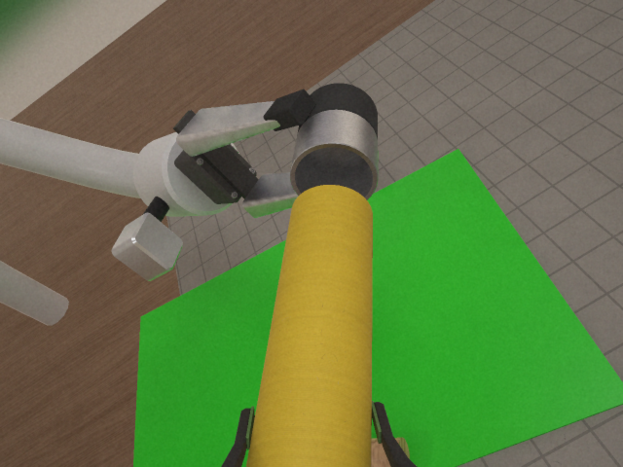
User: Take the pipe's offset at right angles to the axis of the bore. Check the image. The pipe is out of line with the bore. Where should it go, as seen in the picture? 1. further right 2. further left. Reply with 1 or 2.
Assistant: 2

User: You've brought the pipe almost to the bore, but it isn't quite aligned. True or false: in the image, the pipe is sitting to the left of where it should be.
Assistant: False

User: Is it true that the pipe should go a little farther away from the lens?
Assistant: No
